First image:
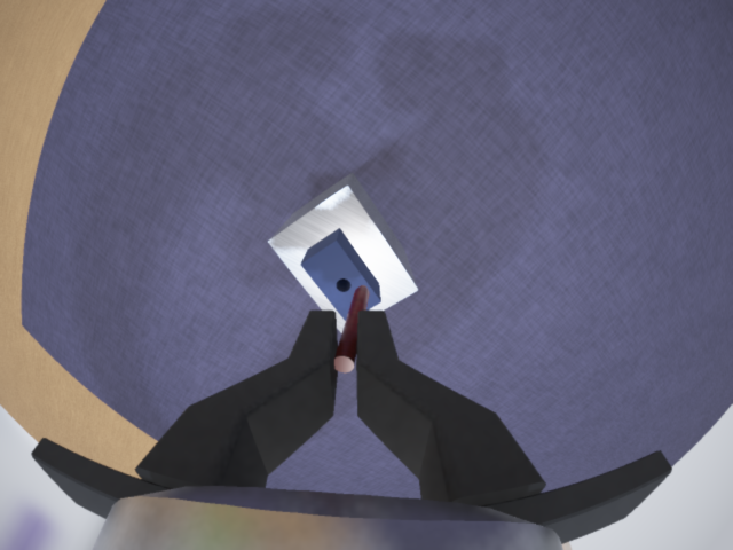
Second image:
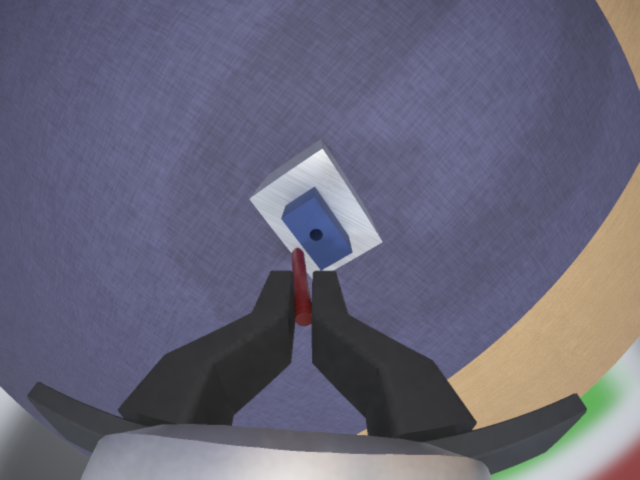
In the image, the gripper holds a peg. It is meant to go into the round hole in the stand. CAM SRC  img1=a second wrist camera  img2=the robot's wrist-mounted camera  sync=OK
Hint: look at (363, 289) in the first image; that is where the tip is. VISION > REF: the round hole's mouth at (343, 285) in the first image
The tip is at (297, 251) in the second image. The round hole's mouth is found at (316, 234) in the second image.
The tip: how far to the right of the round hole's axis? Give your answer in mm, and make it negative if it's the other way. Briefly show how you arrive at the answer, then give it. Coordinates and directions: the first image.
Tip at (363, 289), round hole at (343, 285)
Gap along the axis ≈ 10.3 mm
Pushed straight in, it lands at (363, 278)
Its miss has a component of 19.1 px right
Scale that way ≈ 2.43 px/mm
Offset = 19.1 / 2.43 = 7.9 mm
Answer: 7.9
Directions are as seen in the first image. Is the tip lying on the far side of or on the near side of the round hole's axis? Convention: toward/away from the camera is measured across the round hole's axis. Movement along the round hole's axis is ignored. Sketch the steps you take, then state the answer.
The first image: tip at (363, 289), round hole at (343, 285)
The second image: tip at (297, 251), round hole at (316, 234)
Let g be the gap along the axis, d the offset away from the first image's camera, and s the offset to the right in the first image
s ≈ 7.9 mm
In the first image it looks 0.5 mm out along the axis: 0.43 g + 0.9 d - 0.06 s = 0.5
In the second image it looks 7.2 mm out along the axis: 0.41 g - 0.91 d - 0.06 s = 7.2
Solving: g = 10.2 mm, d = -3.8 mm
Answer: Near side
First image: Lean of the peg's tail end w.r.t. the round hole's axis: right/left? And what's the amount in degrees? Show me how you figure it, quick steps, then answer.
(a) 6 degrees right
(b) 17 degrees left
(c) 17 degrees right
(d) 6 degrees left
Tip at (363, 289)
30 mm back along its center line: (351, 333)
If it were straight, that would be at (362, 333)
The difference has a component of 11.1 px left
At about 3.35 px/mm, that's 11.1 / 3.35 = 3.3 mm
Its tail end leans asin(3.3 / 30) = 6° that way, so its tip points right
Answer: d
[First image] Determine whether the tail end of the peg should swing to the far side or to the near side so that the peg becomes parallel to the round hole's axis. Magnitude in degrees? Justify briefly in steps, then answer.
If it were straight, the peg would be seen about 26° from end-on
It's seen about 27° from end-on
Its tail end leans 27 - 26 = 1° to the far side, so its tip points to the near side
Answer: 1 degree to the near side
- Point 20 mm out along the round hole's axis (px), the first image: (340, 309)
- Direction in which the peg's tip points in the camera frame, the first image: [0.11, -0.38, 0.92]
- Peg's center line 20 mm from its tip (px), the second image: (299, 275)
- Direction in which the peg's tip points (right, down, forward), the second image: [-0.11, -0.40, 0.91]
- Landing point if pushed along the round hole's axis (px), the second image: (298, 241)
